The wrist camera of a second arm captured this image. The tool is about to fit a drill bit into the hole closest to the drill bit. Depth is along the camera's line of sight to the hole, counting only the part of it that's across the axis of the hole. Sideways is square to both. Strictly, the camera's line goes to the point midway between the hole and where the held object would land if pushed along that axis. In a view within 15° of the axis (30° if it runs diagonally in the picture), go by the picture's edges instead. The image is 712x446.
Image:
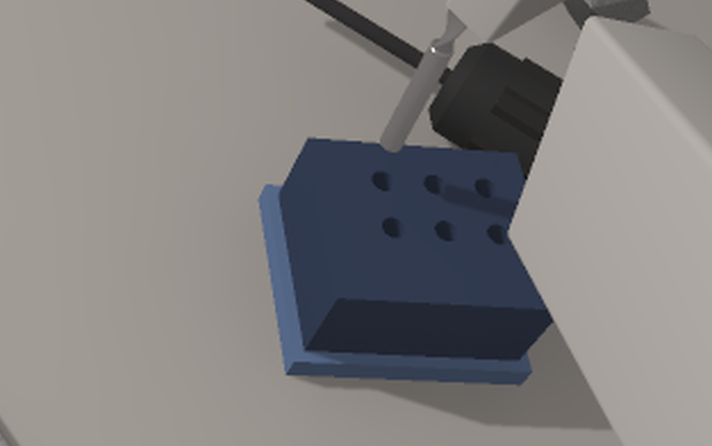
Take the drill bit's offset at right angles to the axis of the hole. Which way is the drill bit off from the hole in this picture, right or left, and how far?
Left, 2.2 mm

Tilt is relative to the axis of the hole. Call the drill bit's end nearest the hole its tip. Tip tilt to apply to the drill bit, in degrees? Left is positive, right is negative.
+2°

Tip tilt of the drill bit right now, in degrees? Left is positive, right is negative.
-2°

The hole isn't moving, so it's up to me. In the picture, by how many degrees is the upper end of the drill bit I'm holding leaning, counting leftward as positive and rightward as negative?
2°
